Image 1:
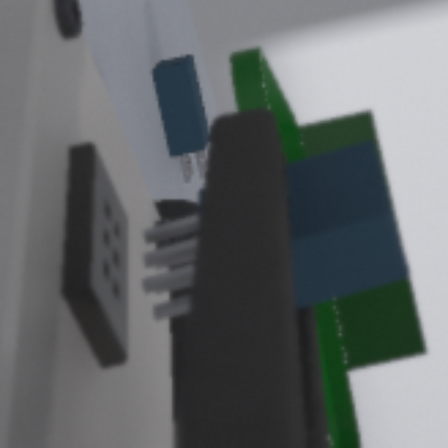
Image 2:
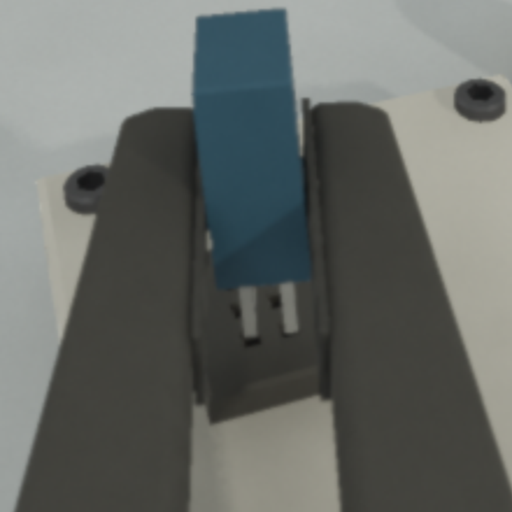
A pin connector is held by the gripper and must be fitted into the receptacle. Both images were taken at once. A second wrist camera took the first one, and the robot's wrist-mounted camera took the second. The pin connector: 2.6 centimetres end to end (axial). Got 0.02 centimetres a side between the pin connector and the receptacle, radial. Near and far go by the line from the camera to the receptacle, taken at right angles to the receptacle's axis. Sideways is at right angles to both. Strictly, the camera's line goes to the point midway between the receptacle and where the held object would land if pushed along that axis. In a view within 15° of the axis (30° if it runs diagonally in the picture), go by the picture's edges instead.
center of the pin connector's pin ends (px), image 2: (270, 299)

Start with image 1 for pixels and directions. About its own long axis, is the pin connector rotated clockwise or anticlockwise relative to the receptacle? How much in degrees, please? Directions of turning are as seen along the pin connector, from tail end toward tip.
14.2° clockwise

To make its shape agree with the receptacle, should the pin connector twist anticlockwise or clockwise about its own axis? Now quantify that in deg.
14.2° anticlockwise
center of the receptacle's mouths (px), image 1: (111, 248)
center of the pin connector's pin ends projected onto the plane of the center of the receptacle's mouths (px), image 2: (272, 335)
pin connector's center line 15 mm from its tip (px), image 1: (291, 234)
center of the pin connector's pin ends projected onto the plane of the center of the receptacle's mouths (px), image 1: (111, 282)

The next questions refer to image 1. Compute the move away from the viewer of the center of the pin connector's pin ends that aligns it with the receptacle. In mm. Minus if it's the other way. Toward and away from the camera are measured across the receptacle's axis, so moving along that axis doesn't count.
2.2
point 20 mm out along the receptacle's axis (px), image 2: (247, 121)

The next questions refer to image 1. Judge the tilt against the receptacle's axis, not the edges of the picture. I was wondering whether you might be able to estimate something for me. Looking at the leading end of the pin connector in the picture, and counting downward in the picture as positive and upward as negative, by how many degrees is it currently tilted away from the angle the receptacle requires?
+3.2°

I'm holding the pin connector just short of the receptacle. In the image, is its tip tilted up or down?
Down
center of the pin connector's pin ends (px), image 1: (149, 274)
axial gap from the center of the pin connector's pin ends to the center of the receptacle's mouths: 4.0 mm

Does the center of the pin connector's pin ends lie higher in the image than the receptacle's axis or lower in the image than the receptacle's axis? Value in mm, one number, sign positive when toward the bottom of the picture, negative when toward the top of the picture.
3.2

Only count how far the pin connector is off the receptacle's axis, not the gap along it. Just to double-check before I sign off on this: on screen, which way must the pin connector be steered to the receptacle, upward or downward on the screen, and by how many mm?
Upward, 3.2 mm
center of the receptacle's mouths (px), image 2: (260, 304)
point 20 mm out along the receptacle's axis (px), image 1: (298, 207)
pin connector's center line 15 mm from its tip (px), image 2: (253, 155)

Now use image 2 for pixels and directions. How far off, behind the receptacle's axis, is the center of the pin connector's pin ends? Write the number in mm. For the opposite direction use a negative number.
-3.8

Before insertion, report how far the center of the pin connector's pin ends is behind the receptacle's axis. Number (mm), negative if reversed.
-3.8
